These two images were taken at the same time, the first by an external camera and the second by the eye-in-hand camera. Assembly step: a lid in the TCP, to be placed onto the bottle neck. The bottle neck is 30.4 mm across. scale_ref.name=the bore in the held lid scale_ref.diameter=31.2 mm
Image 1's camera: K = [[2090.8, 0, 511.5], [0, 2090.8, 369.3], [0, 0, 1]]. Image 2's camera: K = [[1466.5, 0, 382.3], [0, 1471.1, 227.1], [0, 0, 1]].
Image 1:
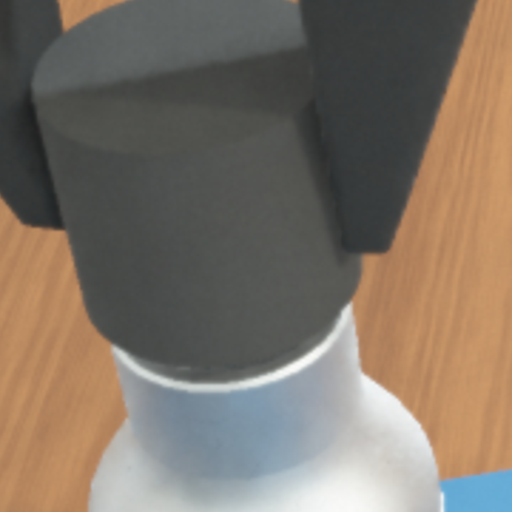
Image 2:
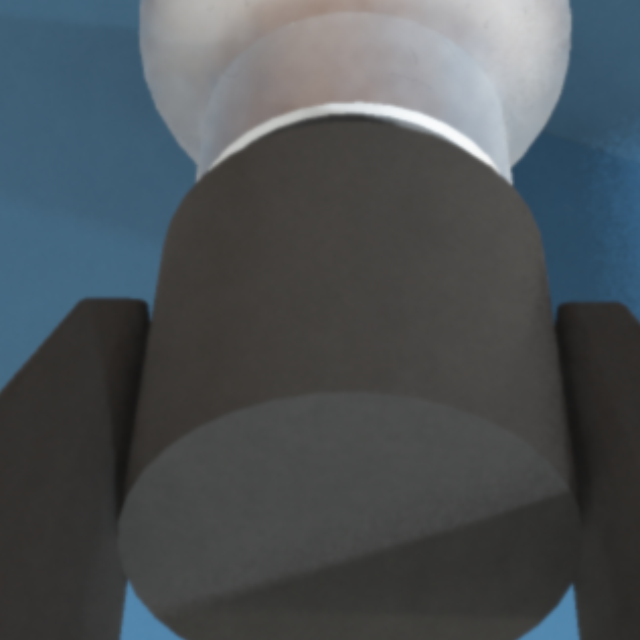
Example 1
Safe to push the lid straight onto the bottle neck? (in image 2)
Yes. It's lined up and straight, so push it straight on.
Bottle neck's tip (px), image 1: (229, 306)
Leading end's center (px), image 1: (223, 277)
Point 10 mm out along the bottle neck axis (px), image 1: (217, 243)
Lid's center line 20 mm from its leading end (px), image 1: (198, 144)
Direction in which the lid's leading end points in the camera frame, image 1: [0.05, 0.75, 0.66]
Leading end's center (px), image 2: (353, 274)
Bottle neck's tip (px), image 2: (353, 241)
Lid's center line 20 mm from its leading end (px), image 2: (352, 442)
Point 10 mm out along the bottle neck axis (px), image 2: (353, 315)
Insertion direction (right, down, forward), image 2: [-0.01, -0.64, 0.77]
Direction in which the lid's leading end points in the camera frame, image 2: [-0.01, -0.64, 0.76]
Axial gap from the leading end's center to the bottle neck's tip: 4.7 mm
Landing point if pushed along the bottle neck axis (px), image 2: (353, 240)
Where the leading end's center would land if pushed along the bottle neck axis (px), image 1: (229, 306)
